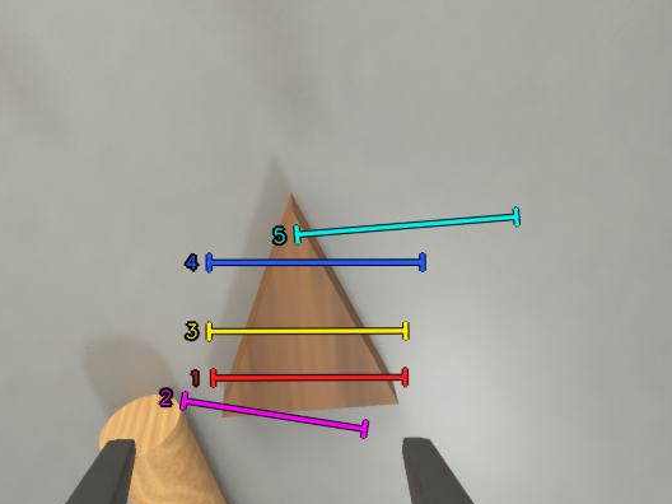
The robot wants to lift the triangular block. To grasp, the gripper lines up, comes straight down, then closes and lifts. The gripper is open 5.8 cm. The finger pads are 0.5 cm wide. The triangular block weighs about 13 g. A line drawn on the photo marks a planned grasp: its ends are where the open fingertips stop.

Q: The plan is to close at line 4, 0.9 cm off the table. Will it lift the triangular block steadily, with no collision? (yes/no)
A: yes
